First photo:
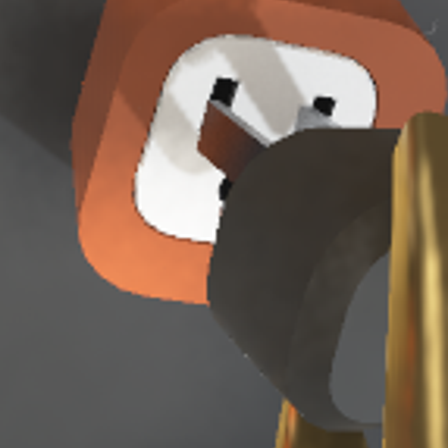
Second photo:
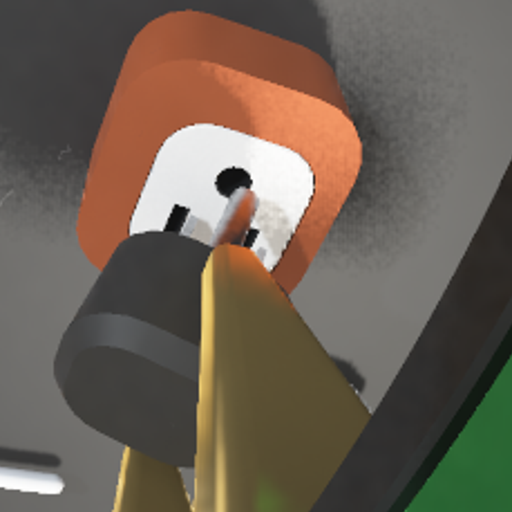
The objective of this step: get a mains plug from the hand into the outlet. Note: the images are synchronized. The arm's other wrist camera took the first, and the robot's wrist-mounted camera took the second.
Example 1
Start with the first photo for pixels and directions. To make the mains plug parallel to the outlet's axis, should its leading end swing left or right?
Right

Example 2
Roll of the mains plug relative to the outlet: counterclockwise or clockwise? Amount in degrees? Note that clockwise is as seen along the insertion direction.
Counterclockwise, 1 deg
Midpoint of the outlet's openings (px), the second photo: [220, 211]

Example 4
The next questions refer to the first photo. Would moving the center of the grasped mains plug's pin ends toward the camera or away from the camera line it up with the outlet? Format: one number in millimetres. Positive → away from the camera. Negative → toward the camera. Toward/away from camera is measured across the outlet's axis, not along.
0.6
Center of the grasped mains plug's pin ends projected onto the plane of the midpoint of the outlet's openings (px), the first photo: [239, 151]
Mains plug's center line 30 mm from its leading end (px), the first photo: [379, 277]
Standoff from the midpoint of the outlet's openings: 3.3 mm
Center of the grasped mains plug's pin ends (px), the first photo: [243, 165]
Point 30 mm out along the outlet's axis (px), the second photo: [224, 329]
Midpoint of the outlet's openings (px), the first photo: [256, 150]
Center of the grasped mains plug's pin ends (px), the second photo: [233, 222]
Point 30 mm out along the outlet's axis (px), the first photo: [309, 300]

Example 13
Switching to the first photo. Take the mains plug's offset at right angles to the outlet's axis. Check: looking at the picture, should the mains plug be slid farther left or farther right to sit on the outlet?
Farther right

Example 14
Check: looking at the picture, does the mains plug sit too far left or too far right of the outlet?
Too far left
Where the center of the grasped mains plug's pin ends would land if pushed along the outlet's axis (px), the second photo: [233, 212]
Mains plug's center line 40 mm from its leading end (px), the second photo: [149, 406]
